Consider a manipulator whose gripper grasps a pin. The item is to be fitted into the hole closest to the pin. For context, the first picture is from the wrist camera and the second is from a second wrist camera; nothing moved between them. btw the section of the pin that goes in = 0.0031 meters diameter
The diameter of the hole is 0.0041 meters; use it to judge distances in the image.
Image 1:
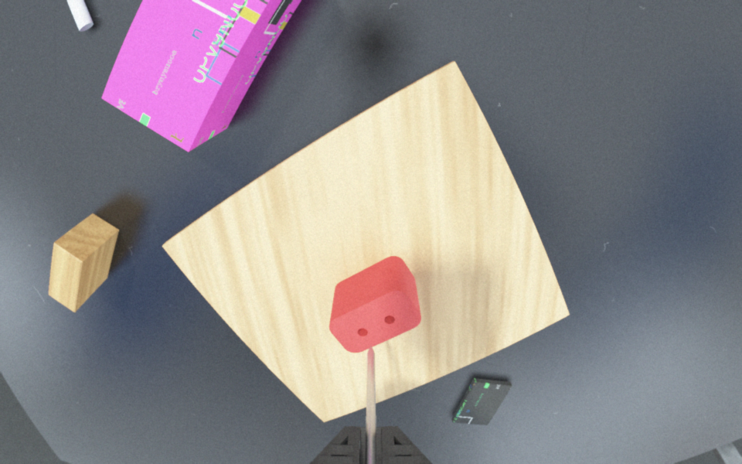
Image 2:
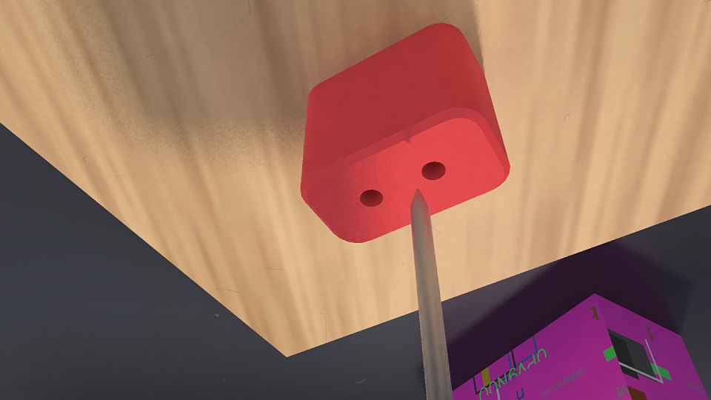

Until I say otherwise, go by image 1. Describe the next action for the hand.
Shift the pin 3 mm to the left and 1 mm toward the viewer. Then guide it straight in.
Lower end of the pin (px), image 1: [371, 345]
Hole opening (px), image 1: [362, 332]
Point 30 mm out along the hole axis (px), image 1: [360, 387]
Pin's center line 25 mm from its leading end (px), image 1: [371, 394]
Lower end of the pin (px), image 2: [417, 189]
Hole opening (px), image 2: [433, 170]
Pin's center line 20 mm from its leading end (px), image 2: [427, 287]
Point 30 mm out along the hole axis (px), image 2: [455, 317]
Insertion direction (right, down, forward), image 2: [-0.01, -0.69, 0.73]
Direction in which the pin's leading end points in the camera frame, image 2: [0.00, -0.68, 0.74]
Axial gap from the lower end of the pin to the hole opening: 6 mm
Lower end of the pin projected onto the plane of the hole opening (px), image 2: [414, 163]
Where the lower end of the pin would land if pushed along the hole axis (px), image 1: [371, 335]
